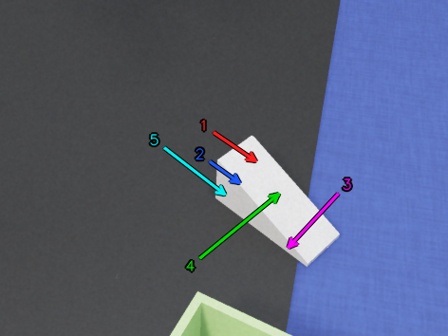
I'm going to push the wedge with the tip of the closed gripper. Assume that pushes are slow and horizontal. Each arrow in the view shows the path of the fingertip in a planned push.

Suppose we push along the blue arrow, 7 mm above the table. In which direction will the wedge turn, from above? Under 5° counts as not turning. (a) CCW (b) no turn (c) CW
b
